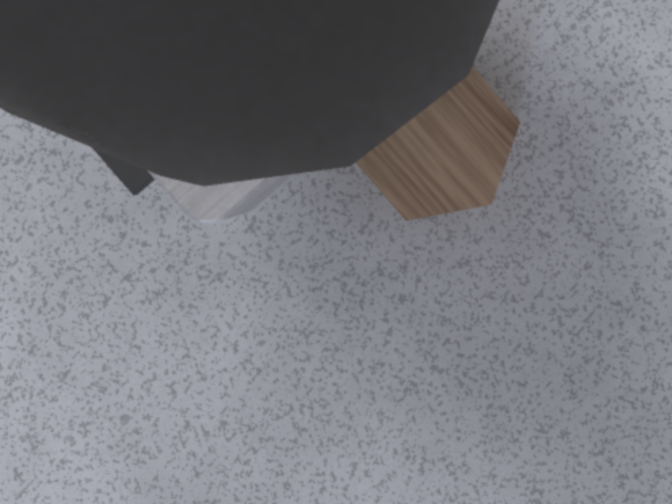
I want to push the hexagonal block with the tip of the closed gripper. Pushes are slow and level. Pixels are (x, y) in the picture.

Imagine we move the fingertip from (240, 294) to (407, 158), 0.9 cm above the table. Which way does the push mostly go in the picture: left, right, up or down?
right

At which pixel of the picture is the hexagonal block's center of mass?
(434, 139)

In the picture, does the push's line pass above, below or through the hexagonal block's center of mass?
Through it

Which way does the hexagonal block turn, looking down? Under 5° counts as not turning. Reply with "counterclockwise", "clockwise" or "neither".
neither
